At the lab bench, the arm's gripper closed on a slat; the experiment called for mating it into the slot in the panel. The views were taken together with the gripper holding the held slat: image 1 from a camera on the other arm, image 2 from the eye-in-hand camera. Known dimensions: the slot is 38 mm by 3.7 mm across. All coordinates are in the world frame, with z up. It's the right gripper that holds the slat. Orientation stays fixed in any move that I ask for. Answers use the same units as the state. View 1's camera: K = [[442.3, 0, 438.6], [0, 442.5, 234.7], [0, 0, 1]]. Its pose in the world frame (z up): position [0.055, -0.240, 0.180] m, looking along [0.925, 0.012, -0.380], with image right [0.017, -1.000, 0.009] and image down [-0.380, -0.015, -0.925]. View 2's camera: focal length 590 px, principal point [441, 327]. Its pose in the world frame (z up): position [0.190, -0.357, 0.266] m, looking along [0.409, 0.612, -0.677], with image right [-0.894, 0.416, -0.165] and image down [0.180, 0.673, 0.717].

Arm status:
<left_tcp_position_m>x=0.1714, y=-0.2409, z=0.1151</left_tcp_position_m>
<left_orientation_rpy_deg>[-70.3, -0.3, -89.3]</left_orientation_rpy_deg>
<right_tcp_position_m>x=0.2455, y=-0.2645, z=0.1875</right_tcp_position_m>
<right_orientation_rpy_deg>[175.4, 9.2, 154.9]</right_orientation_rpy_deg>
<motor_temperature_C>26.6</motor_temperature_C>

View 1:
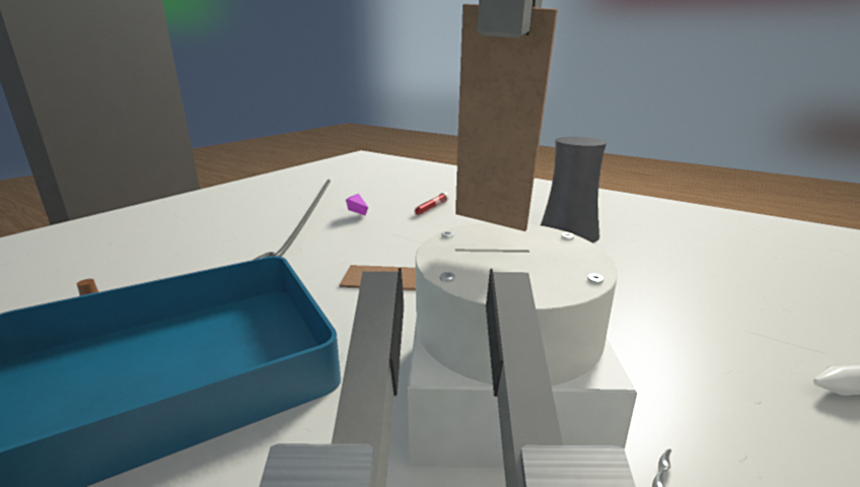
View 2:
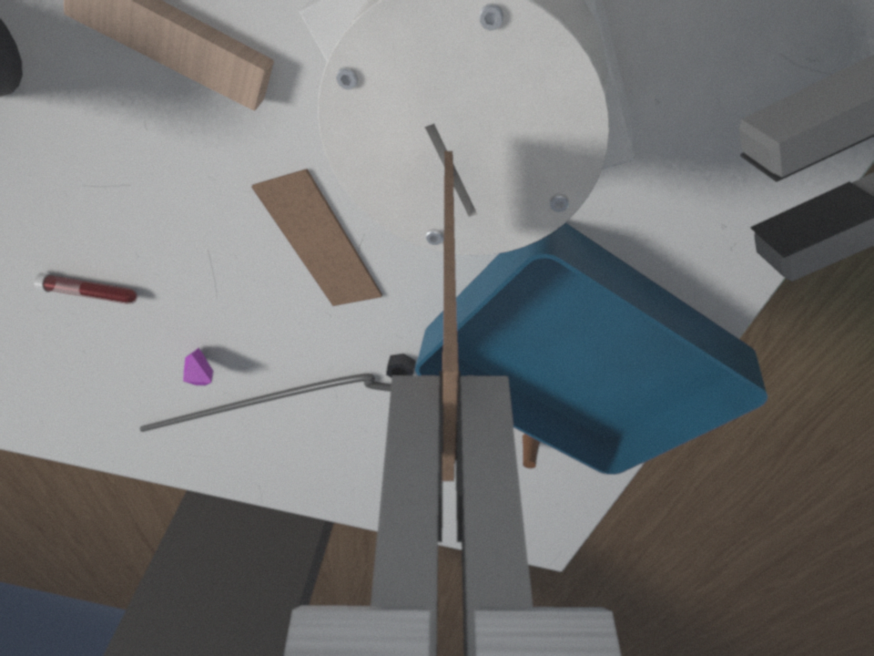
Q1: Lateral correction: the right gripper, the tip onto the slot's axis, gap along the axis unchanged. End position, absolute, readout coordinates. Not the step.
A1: x=0.2456, y=-0.2664, z=0.1875
